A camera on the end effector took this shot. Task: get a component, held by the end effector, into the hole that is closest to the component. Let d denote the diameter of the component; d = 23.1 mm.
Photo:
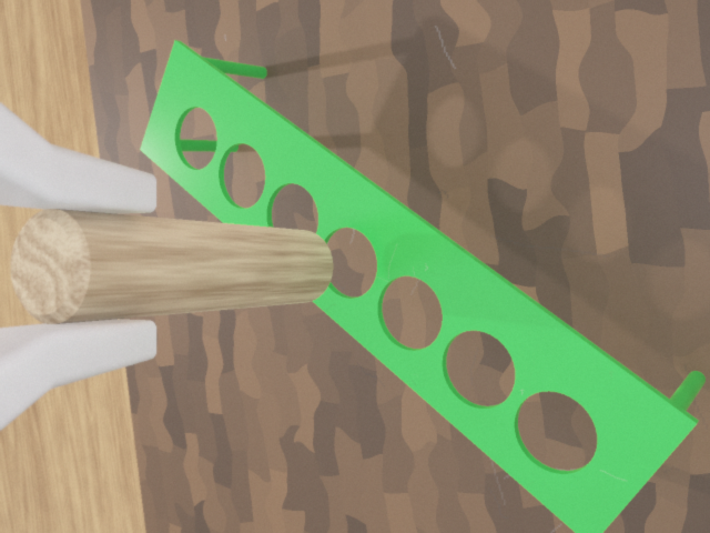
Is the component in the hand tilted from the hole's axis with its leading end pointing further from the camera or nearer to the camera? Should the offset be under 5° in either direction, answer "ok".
Further
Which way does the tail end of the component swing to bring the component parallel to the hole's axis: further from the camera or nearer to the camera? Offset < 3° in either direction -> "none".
Further
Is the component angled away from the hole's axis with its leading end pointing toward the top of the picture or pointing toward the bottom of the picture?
Down
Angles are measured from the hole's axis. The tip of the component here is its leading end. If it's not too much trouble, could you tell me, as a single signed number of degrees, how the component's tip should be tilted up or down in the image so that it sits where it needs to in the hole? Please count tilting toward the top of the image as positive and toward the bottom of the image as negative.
+6°
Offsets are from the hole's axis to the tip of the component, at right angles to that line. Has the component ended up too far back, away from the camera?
Yes
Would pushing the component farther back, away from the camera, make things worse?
Yes
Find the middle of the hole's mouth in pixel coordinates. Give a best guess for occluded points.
[347, 263]
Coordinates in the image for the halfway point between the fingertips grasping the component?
[122, 266]
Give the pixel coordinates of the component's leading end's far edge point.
[280, 270]
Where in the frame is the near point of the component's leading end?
[330, 261]
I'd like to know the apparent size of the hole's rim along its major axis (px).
71
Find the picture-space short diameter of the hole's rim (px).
57
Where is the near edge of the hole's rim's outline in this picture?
[376, 257]
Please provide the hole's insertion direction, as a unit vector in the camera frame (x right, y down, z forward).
[0.58, -0.12, 0.81]
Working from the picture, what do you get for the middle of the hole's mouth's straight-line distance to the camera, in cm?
22.7 cm
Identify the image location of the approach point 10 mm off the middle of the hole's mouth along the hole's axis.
[328, 266]
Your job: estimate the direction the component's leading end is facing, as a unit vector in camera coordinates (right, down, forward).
[0.48, 0.00, 0.88]
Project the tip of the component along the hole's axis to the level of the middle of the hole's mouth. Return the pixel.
[330, 261]
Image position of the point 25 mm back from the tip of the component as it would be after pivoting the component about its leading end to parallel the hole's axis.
[250, 276]
